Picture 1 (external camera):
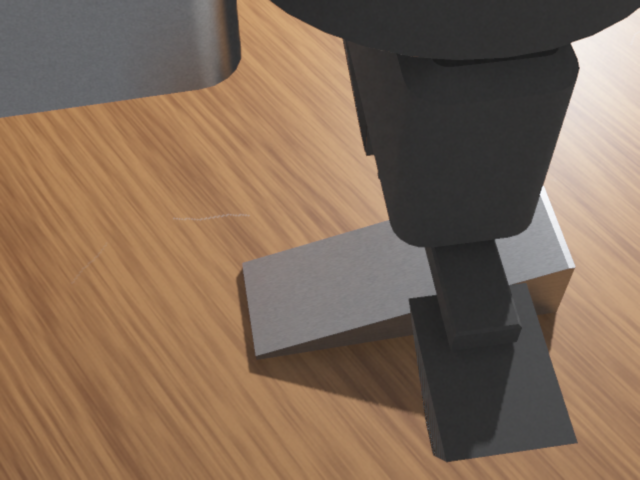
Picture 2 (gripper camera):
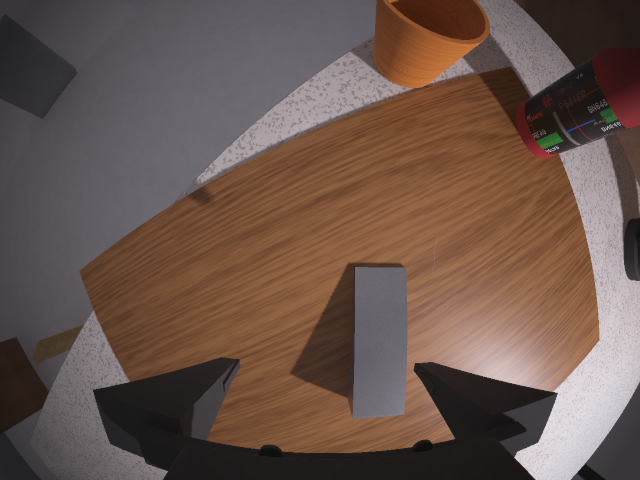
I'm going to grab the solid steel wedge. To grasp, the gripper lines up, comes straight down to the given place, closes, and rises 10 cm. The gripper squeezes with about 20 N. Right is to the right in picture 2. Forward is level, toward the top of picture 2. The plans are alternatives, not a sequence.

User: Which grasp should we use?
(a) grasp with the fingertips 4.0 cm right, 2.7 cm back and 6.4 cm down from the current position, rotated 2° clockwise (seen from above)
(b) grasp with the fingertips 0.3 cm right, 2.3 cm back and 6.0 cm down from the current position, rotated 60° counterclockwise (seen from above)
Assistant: (a)

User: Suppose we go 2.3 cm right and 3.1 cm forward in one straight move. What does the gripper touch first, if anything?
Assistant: Nothing

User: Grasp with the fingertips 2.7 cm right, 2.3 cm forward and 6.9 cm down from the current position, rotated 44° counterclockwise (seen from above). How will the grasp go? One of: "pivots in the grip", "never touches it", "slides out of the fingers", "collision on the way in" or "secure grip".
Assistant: slides out of the fingers

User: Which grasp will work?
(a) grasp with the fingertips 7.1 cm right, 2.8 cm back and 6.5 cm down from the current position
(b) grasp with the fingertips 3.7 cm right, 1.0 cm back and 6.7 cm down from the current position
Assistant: (b)

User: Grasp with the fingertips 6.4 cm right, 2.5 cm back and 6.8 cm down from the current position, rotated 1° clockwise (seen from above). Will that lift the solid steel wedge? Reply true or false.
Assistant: false

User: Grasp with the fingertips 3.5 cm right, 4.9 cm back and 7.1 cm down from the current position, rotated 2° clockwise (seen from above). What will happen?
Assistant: It's held firmly, and lifts cleanly.
